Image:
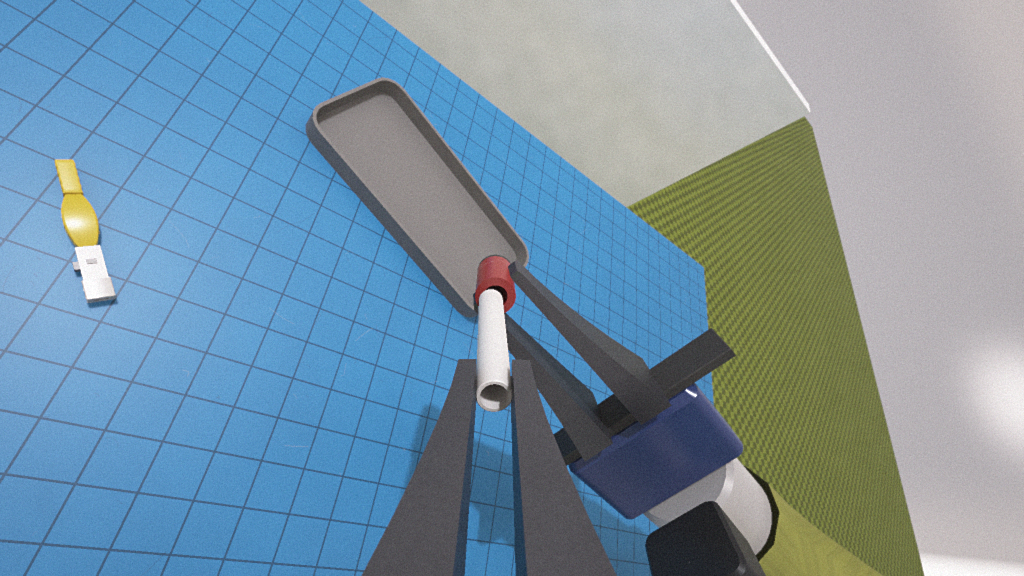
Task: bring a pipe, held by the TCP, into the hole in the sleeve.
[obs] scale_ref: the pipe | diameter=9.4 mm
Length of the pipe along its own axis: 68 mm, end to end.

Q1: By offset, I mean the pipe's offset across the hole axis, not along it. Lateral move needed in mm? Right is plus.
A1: 1.8 mm

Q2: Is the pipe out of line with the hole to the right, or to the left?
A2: left

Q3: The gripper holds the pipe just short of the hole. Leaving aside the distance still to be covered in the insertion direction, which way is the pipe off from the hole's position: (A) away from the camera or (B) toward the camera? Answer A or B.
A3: A

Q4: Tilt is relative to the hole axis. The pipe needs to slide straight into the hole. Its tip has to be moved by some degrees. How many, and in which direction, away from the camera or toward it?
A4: 3 degrees, toward the camera.

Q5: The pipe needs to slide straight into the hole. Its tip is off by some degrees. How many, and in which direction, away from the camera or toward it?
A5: 3 degrees, away from the camera.
